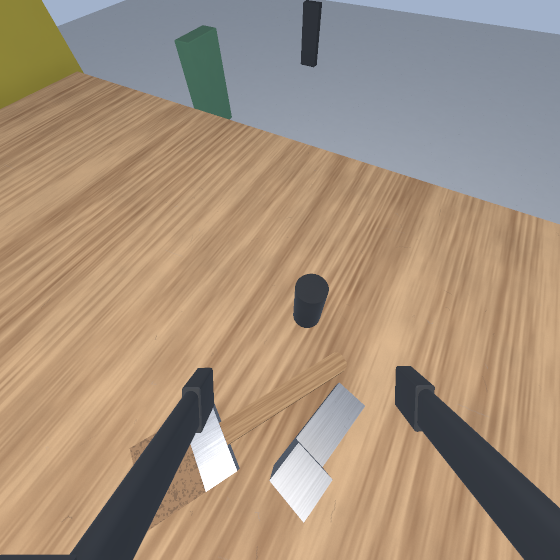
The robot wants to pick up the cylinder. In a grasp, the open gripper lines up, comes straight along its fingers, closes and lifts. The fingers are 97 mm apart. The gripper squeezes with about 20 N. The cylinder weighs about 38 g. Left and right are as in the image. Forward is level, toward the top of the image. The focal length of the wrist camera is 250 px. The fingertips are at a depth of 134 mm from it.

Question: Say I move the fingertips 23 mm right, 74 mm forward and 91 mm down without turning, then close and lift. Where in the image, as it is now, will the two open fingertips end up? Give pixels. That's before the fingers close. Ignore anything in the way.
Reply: (269, 318) and (366, 317)

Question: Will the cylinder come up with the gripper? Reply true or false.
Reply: true

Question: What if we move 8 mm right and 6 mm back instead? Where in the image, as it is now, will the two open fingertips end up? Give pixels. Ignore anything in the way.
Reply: (227, 400) and (413, 398)

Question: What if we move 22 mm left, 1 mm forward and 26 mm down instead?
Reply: (189, 391) and (342, 389)

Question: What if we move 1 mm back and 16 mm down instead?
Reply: (220, 392) and (384, 391)

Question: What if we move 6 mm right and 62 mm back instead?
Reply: (208, 547) and (443, 547)
